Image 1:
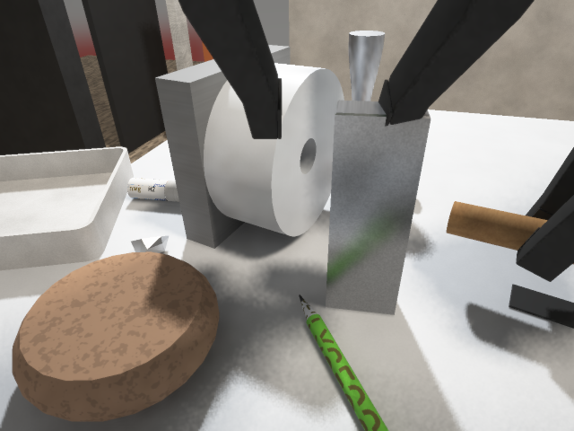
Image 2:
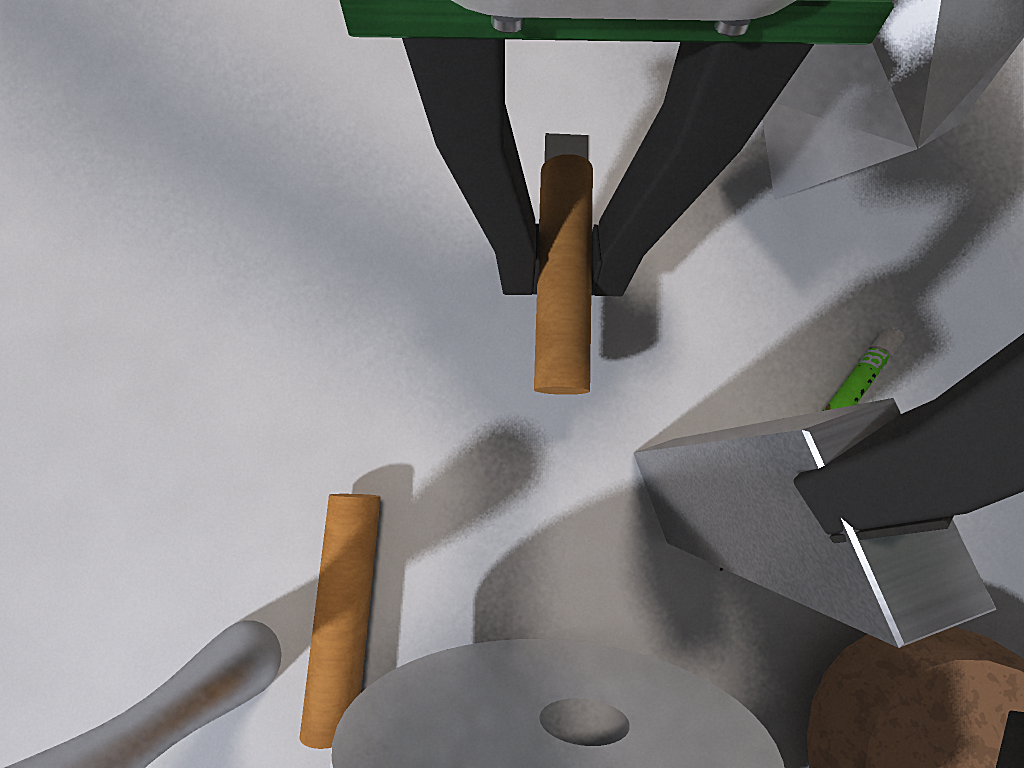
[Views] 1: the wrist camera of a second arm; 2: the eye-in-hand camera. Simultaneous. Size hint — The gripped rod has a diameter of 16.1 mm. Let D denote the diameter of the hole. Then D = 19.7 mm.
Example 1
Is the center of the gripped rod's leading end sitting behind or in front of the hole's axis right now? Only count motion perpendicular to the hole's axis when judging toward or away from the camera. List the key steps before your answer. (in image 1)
Image 1: leading end at (450, 217), hole at (308, 156)
Image 2: leading end at (561, 390), hole at (583, 719)
Let g be the gap along the axis, d the offset away from image 1's camera, and s the offset downward in image 1
s ≈ 14.2 mm
In image 1 it looks 74.3 mm out along the axis: 0.92 g + 0.4 d - 0.01 s = 74.3
In image 2 it looks -4.9 mm across the axis (right is positive): -0.94 d + 0.34 s = -4.9
Solving: g = 76.4 mm, d = 10.3 mm
So: behind
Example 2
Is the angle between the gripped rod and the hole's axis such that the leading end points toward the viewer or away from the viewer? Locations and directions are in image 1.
away
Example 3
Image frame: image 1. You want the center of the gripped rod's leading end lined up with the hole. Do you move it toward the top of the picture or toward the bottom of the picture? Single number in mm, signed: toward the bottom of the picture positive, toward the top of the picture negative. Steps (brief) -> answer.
Leading end at (450, 217), hole at (308, 156)
Gap along the axis ≈ 76.7 mm
Pushed straight in, it lands at (309, 183)
Its miss has a component of 25.7 px toward the bottom of the picture
Scale that way ≈ 1.82 px/mm
Offset = 25.7 / 1.82 = 14.1 mm
So: -14.1
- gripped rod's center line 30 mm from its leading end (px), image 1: (520, 232)
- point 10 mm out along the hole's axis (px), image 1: (325, 159)
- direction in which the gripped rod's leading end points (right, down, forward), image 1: [-0.86, -0.24, 0.45]
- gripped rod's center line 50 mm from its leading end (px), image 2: (565, 228)
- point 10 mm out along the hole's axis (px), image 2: (583, 670)
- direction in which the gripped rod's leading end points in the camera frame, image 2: [-0.04, 0.99, -0.15]
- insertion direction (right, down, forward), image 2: [-0.01, 0.98, -0.18]
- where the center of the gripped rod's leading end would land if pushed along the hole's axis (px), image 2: (564, 683)
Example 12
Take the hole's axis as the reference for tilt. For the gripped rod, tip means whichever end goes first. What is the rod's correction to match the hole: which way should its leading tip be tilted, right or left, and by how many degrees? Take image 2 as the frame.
Right, 2 degrees
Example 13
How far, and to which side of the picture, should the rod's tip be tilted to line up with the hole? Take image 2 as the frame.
2° to the right
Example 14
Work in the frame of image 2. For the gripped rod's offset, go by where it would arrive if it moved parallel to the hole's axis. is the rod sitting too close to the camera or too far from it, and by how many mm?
too far from the camera, 16.9 mm
